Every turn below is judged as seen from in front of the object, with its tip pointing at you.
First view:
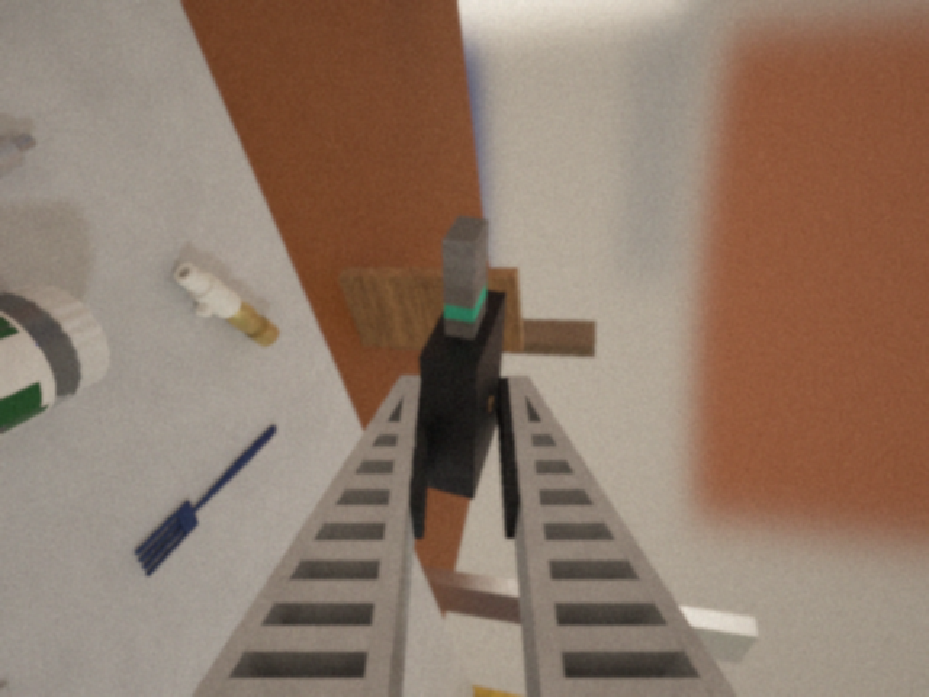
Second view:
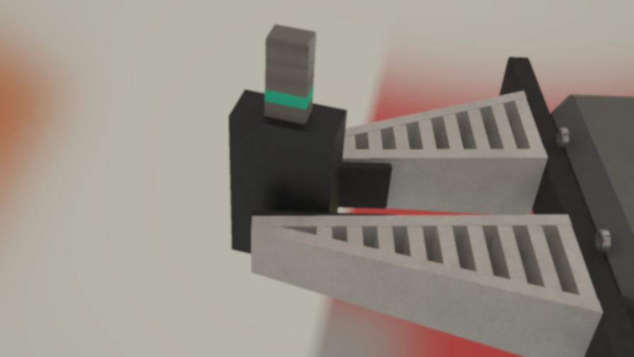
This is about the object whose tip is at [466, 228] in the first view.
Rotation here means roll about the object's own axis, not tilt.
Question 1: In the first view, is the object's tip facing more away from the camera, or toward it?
toward
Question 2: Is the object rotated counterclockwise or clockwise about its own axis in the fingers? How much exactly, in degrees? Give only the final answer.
clockwise, 16 deg
